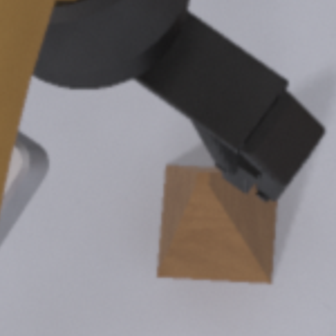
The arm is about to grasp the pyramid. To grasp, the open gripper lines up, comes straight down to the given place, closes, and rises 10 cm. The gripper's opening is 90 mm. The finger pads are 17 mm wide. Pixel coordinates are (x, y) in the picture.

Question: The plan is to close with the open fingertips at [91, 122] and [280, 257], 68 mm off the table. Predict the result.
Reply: It's held firmly, and lifts cleanly.
